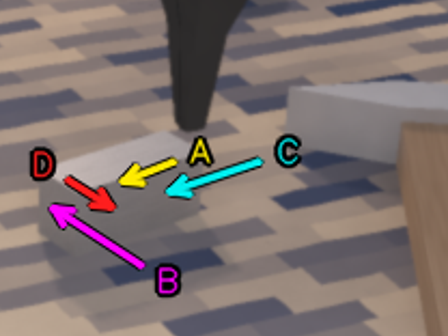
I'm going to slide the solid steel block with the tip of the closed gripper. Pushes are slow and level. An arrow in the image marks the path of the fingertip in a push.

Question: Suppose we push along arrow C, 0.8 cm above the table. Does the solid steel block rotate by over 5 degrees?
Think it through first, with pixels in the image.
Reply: The push goes from (259, 161) to (170, 191).
In the image, it goes mostly left.
The center of mass is at (120, 192). Projected to the push's height, it's at (120, 208).
The push's line passes through the center of mass.
Pushing left, through the center of mass, slides it with almost no turn.
Answer: No
